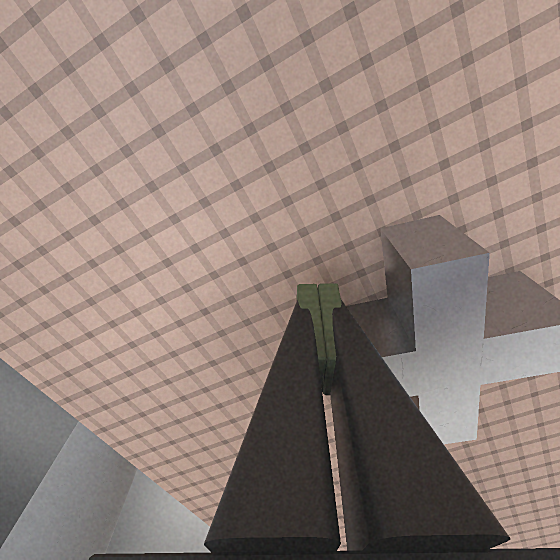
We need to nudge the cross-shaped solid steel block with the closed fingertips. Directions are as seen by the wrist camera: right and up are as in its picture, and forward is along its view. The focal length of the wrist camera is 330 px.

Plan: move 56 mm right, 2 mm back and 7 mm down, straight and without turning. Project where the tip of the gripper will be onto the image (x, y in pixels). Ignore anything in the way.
(497, 325)

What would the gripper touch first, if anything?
The cross-shaped solid steel block

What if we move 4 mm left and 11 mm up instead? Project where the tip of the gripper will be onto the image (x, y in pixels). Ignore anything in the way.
(303, 269)

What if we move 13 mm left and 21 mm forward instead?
(275, 299)

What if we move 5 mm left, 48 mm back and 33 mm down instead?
(315, 514)

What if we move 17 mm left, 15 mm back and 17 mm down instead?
(260, 369)
